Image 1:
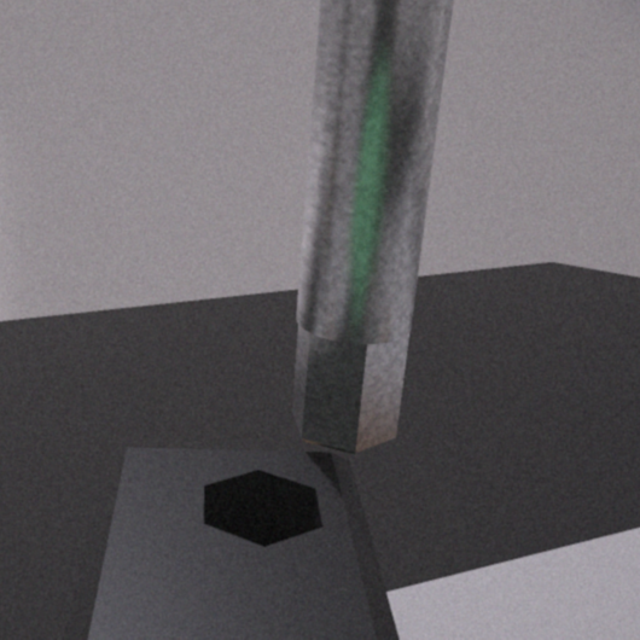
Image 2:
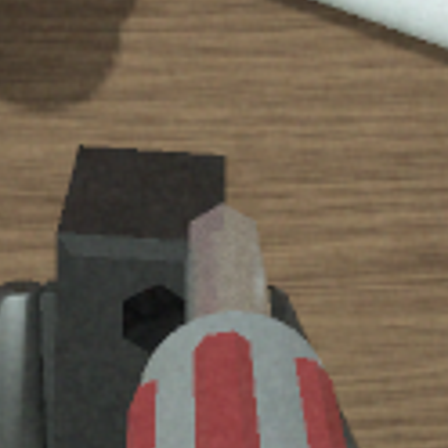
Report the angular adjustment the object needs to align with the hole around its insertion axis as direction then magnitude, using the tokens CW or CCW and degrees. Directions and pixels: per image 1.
CW 5
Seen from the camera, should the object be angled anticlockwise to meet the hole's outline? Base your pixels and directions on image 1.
No
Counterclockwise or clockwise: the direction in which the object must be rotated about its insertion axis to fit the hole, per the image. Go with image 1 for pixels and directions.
clockwise
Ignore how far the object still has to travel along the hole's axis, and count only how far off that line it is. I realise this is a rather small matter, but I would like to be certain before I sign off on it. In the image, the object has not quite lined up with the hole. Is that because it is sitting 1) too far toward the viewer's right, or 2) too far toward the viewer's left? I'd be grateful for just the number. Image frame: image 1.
1
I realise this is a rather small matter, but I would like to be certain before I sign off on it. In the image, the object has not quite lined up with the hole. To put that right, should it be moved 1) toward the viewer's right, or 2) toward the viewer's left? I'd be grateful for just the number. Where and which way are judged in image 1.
2
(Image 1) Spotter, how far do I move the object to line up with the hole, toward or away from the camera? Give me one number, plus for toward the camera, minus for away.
+11.9 mm
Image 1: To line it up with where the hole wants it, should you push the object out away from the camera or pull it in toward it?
Pull in
